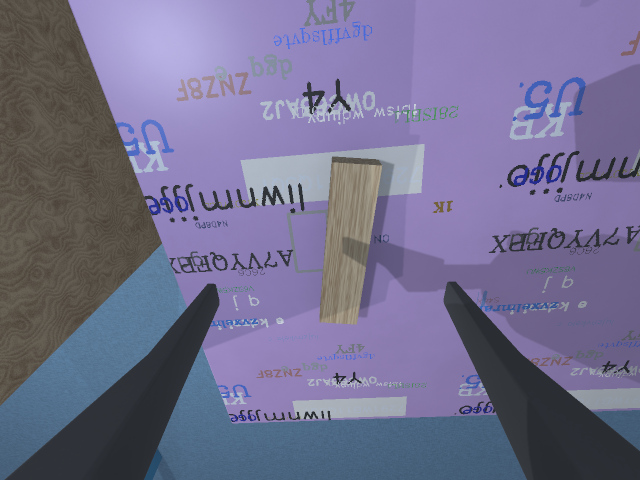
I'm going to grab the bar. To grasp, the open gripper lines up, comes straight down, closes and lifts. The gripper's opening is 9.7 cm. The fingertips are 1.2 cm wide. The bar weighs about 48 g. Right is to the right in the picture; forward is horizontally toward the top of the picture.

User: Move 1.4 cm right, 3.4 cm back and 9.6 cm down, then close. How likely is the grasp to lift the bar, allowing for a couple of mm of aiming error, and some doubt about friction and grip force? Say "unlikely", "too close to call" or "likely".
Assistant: too close to call
